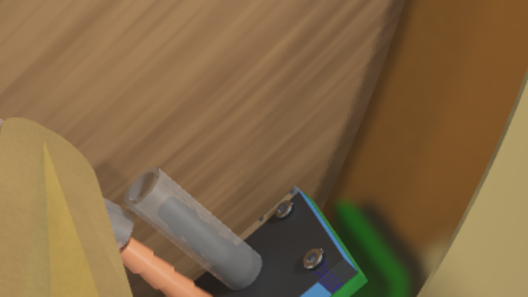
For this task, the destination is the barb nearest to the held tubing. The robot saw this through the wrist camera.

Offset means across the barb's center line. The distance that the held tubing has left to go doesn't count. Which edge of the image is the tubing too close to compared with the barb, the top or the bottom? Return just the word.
top

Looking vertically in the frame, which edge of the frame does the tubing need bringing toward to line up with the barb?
The bottom edge

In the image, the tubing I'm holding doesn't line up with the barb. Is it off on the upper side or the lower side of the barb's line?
upper

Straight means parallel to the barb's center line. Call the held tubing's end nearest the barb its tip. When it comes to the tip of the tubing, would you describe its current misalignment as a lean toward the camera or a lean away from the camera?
Away

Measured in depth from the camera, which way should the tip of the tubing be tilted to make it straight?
Toward the camera

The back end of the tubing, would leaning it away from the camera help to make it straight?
Yes

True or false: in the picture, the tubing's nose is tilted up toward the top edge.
True

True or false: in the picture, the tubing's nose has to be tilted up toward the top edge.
False
